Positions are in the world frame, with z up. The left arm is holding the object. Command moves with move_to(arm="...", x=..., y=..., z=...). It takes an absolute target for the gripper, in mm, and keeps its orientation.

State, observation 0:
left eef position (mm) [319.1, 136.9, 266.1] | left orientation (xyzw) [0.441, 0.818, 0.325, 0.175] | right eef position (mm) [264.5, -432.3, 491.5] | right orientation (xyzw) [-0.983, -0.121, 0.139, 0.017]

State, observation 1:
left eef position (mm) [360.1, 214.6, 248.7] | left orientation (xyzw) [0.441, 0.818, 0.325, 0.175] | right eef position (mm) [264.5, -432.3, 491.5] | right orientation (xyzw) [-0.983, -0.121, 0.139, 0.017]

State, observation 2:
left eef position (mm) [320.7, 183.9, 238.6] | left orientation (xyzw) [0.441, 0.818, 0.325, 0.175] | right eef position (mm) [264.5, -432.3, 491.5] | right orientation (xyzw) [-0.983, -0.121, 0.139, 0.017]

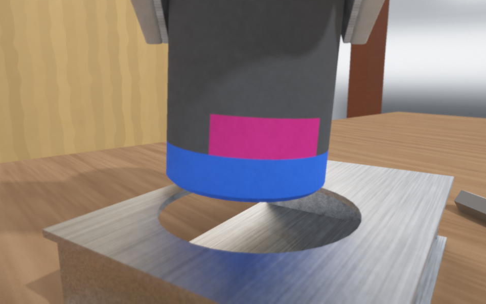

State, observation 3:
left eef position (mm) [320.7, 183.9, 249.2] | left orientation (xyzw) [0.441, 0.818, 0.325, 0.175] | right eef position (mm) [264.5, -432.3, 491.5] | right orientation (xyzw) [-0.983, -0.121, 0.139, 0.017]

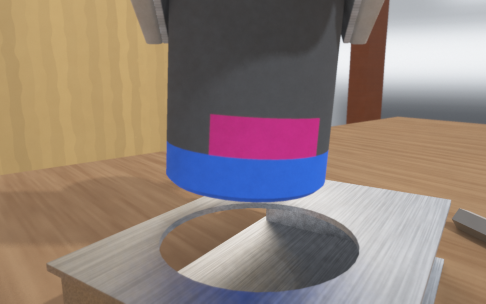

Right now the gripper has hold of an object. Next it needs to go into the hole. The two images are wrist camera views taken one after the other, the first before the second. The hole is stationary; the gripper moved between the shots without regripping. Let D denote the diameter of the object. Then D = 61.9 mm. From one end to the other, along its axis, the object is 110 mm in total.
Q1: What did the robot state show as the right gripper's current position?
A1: [264.5, -432.3, 491.5]
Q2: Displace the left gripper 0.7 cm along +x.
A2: move_to(arm="left", x=327.7, y=183.9, z=249.2)
